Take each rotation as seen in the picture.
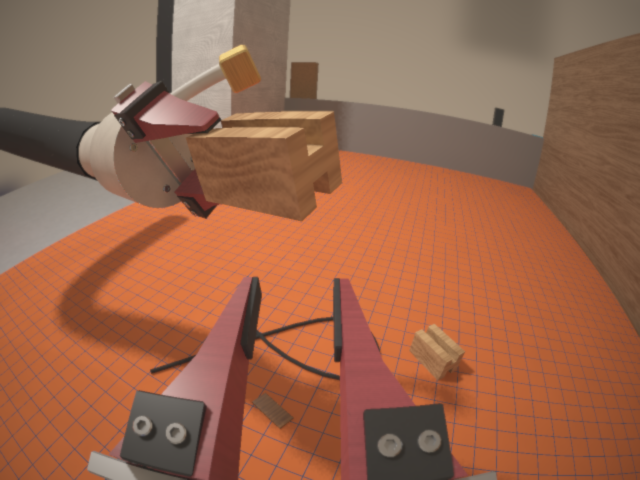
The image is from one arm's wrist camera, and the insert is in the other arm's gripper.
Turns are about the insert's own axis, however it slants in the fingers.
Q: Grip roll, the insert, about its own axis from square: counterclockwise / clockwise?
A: Clockwise

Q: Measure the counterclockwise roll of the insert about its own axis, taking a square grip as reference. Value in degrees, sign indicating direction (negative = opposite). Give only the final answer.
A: -18
